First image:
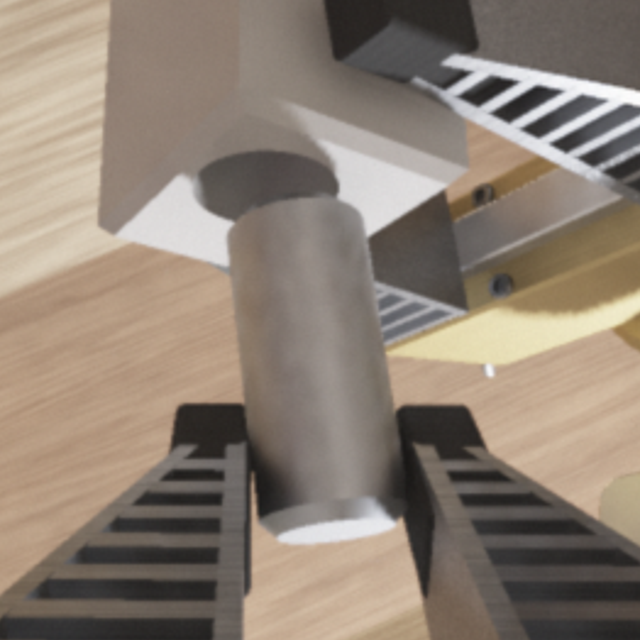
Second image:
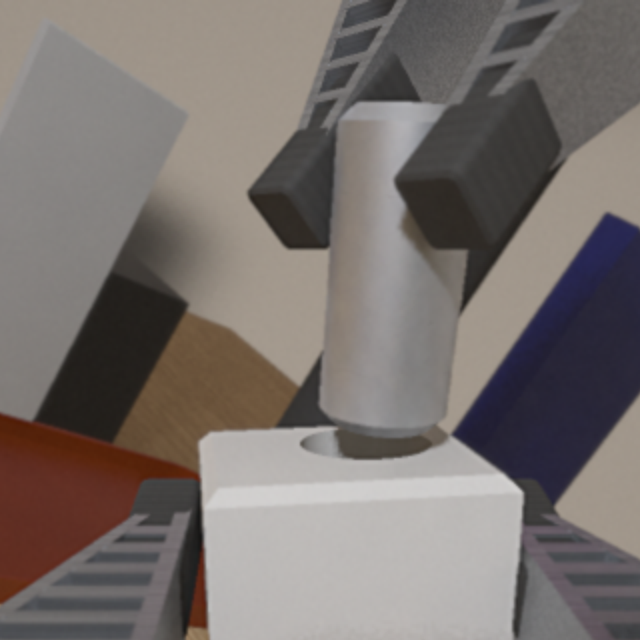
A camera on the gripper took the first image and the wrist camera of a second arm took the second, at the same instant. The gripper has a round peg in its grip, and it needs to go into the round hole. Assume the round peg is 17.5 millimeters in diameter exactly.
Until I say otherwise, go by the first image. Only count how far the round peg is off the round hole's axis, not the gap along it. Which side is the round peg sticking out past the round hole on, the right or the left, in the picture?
right

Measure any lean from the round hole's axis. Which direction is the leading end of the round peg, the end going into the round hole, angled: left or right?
left
